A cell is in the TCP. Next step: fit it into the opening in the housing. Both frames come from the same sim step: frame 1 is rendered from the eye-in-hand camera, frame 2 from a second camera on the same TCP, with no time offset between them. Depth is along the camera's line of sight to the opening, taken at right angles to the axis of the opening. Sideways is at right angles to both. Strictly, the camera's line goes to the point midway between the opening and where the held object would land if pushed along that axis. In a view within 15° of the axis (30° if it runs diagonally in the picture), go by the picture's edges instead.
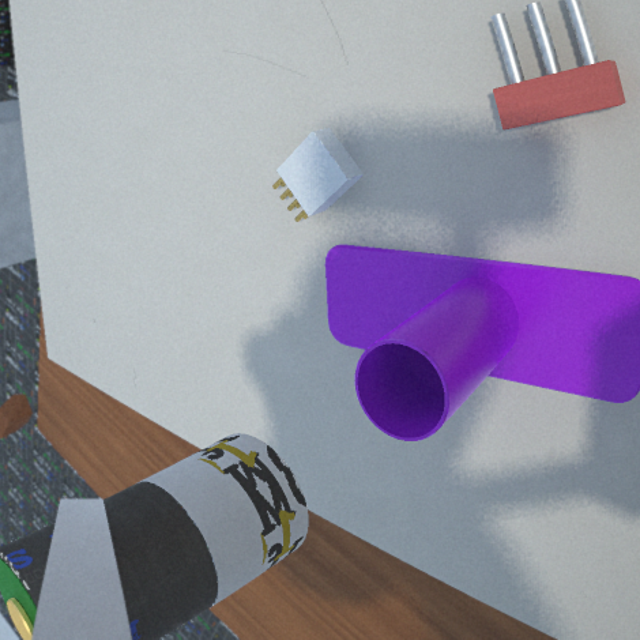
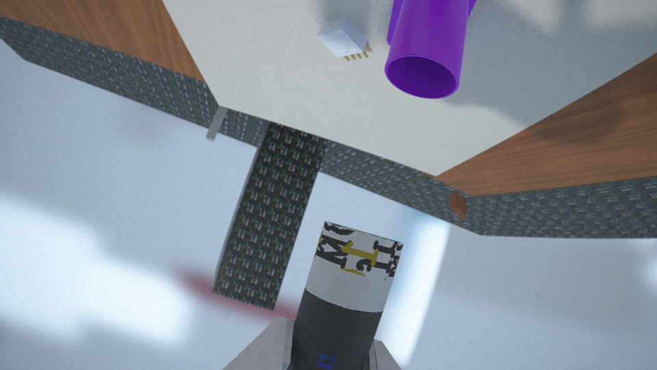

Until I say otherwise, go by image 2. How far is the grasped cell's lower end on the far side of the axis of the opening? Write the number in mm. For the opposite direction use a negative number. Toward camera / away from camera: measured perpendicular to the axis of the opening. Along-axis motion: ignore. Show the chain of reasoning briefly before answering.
Image 2: tip at (364, 232), opening at (421, 78)
Image 1: tip at (260, 493), opening at (399, 391)
Let g be the gap along the axis, d the offset away from image 2's camera, and s the offset to the right in image 2
s ≈ -5.5 mm
In image 2 it looks 48.9 mm out along the axis: 0.83 g + 0.56 d + 0.01 s = 48.9
In image 1 it looks -1.4 mm across the axis (down is positive): -0.68 d + 0.73 s = -1.4
Solving: g = 61.6 mm, d = -3.8 mm
So: -3.8
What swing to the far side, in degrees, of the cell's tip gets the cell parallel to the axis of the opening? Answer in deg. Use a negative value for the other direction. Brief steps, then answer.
If it were straight, the cell would be seen about 85° from end-on
It's seen about 90° from end-on
Its tail end leans 90 - 85 = 5° to the far side, so its tip points to the near side
So: 5
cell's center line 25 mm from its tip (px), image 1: (154, 555)
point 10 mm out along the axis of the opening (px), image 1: (381, 407)
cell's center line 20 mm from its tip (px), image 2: (346, 292)
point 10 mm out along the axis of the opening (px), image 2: (416, 100)
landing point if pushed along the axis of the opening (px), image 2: (408, 69)
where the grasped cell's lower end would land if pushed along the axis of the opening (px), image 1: (411, 374)
